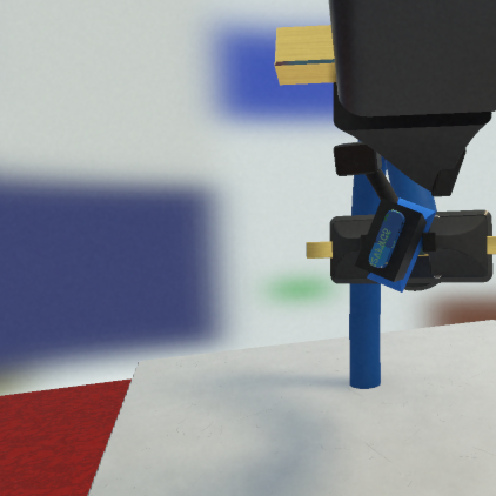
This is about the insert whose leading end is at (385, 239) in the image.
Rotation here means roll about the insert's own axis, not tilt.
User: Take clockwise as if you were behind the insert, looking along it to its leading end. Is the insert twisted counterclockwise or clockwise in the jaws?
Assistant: Counterclockwise
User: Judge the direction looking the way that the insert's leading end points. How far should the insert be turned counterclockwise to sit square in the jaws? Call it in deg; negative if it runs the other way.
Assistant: -24
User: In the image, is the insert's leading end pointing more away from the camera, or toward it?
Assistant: Toward
